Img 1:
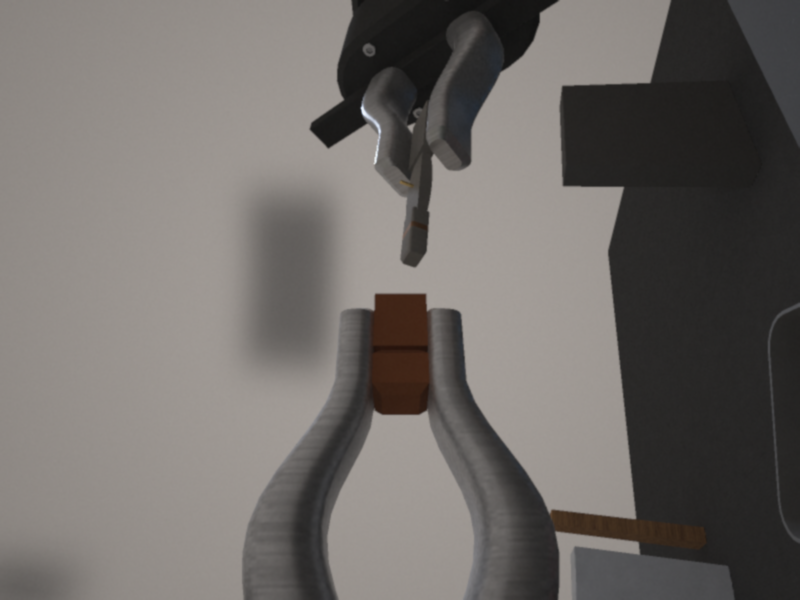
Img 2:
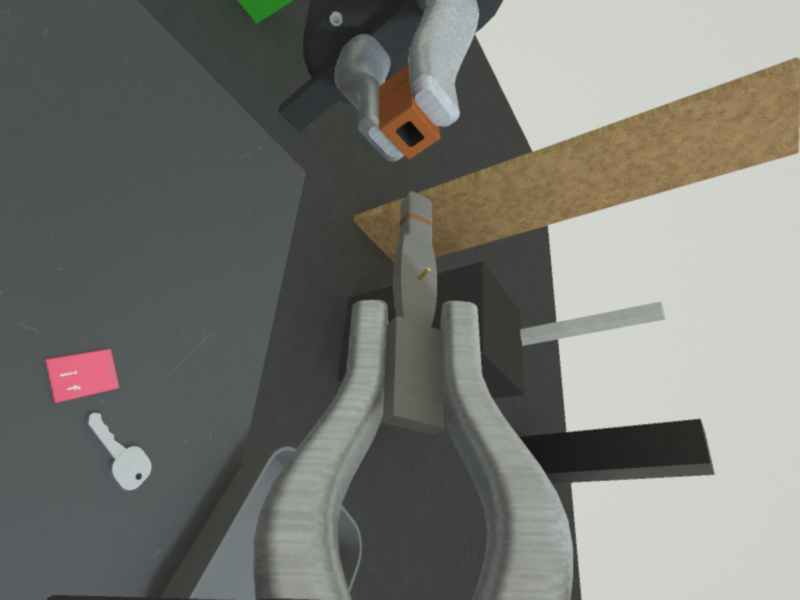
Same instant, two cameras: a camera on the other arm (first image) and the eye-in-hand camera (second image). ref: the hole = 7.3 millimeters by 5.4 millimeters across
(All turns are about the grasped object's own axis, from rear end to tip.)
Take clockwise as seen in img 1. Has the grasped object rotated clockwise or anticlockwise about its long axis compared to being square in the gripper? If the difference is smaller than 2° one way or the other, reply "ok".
anticlockwise

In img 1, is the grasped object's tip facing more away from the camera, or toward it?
toward

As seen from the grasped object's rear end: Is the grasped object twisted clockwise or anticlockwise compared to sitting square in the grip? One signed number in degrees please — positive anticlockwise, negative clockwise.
-31
